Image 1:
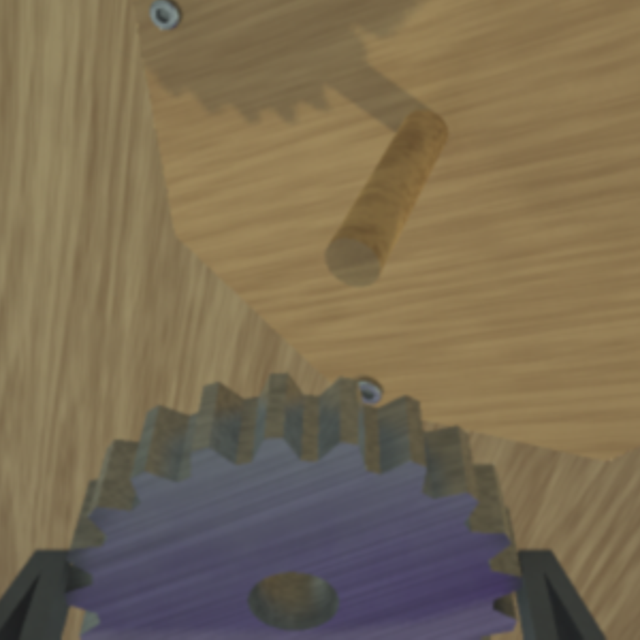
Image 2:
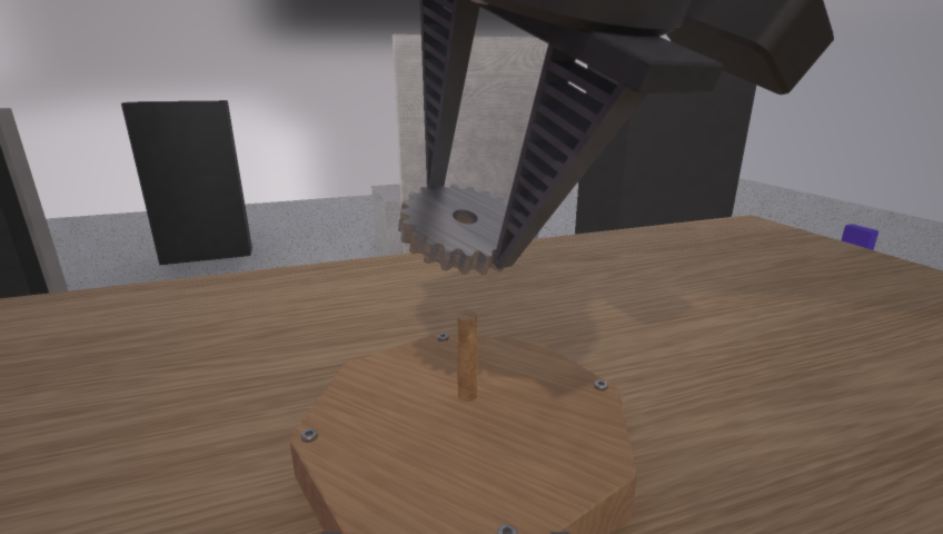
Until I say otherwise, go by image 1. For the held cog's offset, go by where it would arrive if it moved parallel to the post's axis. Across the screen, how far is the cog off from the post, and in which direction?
9 mm to the right
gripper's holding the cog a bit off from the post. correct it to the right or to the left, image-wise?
to the left
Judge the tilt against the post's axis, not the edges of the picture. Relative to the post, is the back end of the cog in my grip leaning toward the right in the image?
Yes
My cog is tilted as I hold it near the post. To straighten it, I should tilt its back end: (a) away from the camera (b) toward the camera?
a
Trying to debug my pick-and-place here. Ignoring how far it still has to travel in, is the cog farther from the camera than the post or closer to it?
Farther
